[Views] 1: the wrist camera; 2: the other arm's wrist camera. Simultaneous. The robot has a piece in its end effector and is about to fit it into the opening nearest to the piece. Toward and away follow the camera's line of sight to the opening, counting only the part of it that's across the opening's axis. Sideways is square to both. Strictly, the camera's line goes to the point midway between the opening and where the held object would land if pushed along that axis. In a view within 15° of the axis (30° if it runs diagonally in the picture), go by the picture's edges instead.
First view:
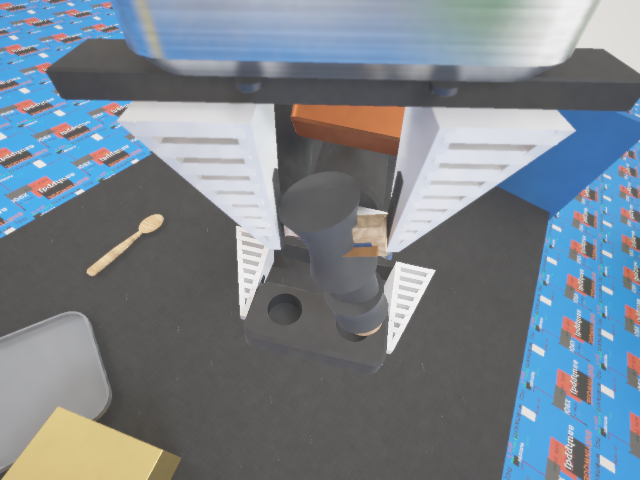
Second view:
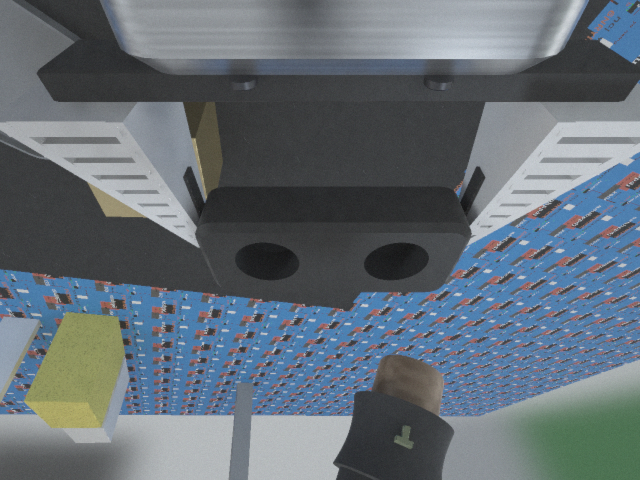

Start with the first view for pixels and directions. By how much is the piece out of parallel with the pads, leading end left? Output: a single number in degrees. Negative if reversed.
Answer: -17
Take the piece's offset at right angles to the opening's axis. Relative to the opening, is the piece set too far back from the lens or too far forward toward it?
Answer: Too far forward toward the lens, 8 mm.
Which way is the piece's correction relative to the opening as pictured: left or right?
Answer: Left
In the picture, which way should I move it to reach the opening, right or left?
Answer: left
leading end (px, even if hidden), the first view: [364, 319]
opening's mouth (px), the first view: [353, 324]
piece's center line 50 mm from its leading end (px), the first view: [338, 251]
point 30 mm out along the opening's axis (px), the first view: [365, 298]
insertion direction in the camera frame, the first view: [-0.10, 0.61, 0.78]
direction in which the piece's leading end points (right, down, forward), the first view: [0.28, 0.63, 0.72]
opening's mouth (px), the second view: [395, 262]
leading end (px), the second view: [411, 369]
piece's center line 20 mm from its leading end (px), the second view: [392, 455]
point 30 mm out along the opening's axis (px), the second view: [415, 368]
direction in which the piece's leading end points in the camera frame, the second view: [0.38, -0.72, 0.58]
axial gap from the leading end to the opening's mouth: 27 mm
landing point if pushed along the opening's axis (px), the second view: [395, 279]
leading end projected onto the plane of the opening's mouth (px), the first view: [353, 341]
